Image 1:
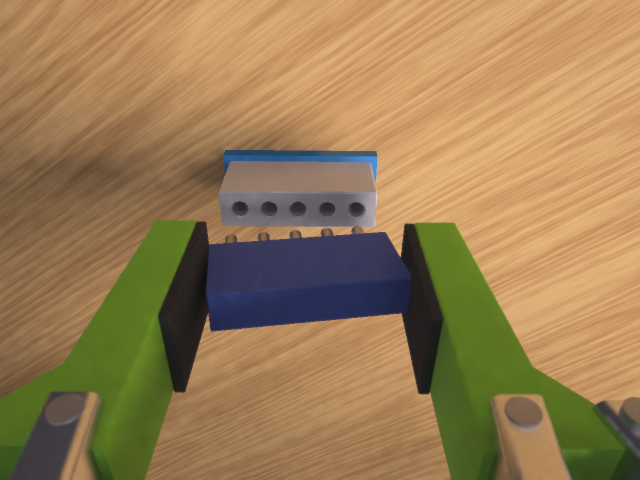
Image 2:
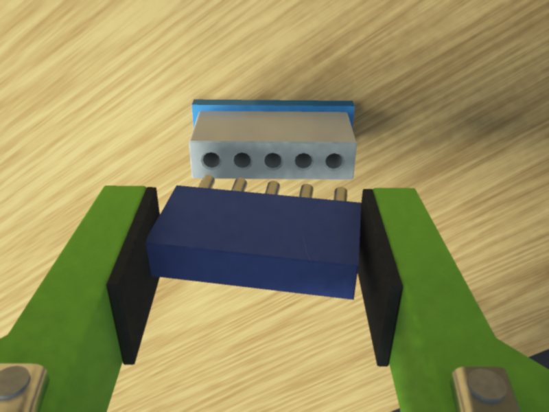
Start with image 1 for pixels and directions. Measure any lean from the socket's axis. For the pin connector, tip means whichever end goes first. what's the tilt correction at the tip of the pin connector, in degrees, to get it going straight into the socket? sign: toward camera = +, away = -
+5°

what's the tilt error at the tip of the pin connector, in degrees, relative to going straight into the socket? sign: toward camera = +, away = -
-5°

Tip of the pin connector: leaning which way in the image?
Left

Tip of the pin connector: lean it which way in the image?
Right

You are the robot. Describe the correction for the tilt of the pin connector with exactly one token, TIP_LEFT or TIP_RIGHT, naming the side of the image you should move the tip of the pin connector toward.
TIP_RIGHT
